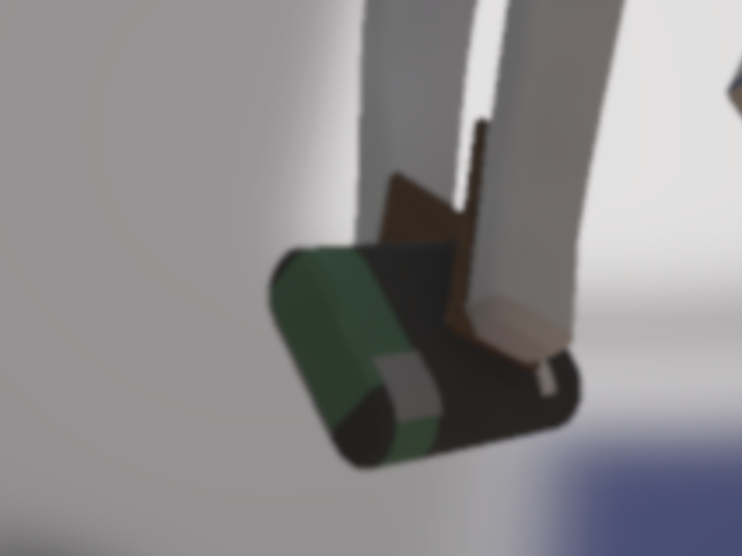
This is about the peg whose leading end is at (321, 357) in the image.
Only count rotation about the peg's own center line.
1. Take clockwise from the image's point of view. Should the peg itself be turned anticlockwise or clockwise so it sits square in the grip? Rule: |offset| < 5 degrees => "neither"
Clockwise
